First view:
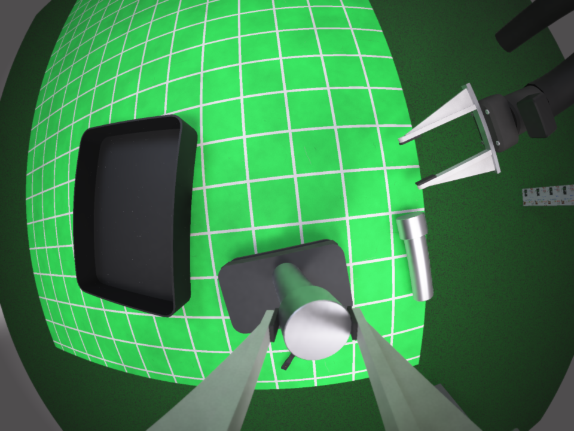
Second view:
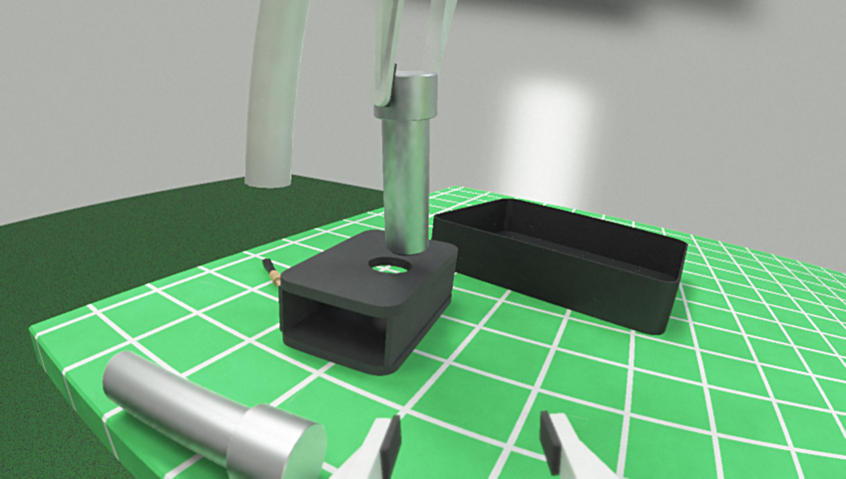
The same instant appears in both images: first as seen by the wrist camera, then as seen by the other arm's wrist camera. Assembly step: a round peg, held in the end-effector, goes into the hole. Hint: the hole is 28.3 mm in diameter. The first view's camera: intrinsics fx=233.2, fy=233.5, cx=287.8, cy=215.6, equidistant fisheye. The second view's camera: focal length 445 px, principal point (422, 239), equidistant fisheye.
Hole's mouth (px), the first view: (288, 283)
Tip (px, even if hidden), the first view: (286, 276)
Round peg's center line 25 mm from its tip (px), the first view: (291, 284)
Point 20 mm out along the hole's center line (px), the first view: (287, 290)
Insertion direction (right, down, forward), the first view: [0.02, -0.02, 1.00]
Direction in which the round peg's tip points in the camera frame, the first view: [-0.16, -0.02, 0.99]
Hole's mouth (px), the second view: (390, 264)
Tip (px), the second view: (407, 247)
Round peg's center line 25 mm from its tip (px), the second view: (406, 209)
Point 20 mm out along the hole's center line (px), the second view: (392, 234)
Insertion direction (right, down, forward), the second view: [-0.10, 0.95, 0.29]
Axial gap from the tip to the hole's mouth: 14.0 mm
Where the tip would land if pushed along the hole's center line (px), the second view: (405, 268)
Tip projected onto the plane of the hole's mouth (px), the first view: (286, 272)

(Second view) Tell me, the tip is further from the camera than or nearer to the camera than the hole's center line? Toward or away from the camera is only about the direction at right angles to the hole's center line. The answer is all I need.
Nearer

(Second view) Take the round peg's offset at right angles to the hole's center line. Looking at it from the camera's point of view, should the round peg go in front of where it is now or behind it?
behind

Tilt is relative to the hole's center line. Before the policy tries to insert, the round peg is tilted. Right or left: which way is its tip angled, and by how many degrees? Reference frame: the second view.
Right, 6 degrees

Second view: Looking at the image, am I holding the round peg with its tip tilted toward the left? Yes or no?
No

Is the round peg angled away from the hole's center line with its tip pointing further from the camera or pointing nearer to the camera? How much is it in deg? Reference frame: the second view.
Further, 9°

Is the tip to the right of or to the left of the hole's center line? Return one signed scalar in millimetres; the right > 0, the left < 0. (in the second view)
9.6

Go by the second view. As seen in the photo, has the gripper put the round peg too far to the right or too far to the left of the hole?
It has put it too far to the right.
